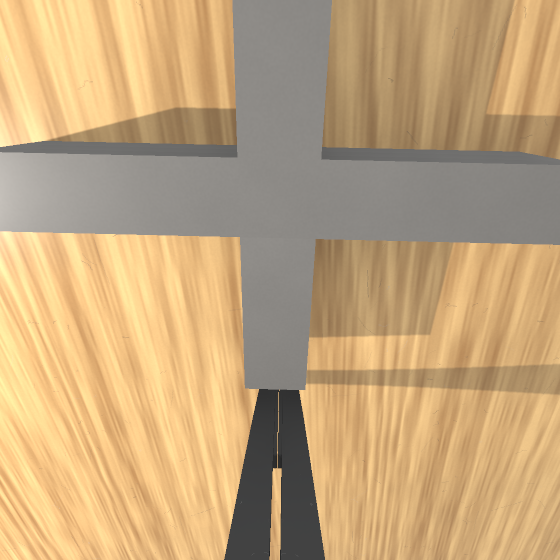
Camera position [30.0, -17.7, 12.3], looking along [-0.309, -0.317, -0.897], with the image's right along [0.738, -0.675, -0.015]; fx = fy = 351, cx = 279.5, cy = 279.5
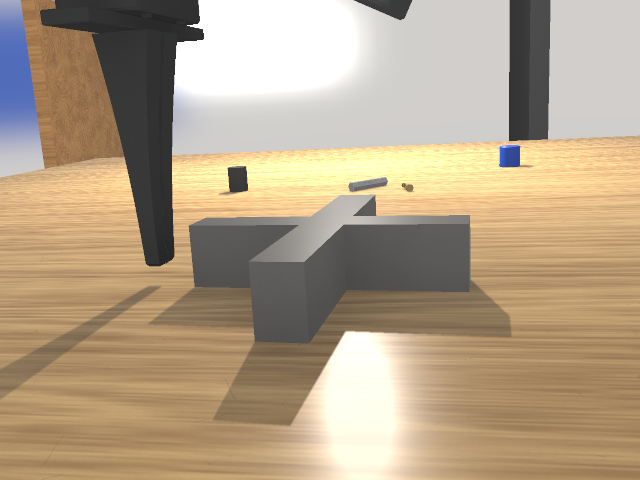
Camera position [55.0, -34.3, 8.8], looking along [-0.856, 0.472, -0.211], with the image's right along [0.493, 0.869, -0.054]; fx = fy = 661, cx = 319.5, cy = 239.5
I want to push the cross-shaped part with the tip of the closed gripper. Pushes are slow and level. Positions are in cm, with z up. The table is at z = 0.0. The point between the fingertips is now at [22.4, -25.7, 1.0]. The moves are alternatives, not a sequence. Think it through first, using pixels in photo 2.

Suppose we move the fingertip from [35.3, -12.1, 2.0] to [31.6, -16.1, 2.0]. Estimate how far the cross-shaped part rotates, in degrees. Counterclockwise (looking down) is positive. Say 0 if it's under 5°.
Center of mass: [328, 252]
Path: [548, 243] to [422, 243]
Looking along the push, its line passes 0.2 cm left of the center of mass.
That leaves almost no lever to turn it.
Answer: 0

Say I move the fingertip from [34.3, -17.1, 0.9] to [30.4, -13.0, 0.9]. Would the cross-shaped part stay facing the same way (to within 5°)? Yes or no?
Center of mass: [328, 252]
Path: [444, 284] to [457, 252]
Looking along the push, its line passes 5.8 cm right of the center of mass.
Pushing on the right turns it counterclockwise.
Answer: No

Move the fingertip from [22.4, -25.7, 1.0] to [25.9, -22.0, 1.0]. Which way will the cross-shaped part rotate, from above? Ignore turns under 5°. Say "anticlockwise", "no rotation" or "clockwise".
Center of mass: [328, 252]
Path: [160, 262] to [254, 263]
Looking along the push, its line passes 0.1 cm right of the center of mass.
That leaves almost no lever to turn it.
Answer: no rotation

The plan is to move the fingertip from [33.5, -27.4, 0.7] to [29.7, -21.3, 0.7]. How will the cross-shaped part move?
Center of mass: [328, 252]
Path: [203, 336] to [303, 282]
The line of the push goes through the center of mass.
The fingertip meets that side 76° from head-on, so it slides along it, and the force ends up right of the center of mass.
That turns it counterclockwise.
Answer: It slides, and turns counterclockwise by about 5° (seen from above).

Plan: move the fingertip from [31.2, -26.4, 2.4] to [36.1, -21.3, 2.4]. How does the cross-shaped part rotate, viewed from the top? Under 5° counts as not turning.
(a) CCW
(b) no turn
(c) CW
Center of mass: [328, 252]
Path: [203, 272] to [384, 275]
Looking along the push, its line passes 7.0 cm right of the center of mass.
Pushing on the right turns it counterclockwise.
Answer: a
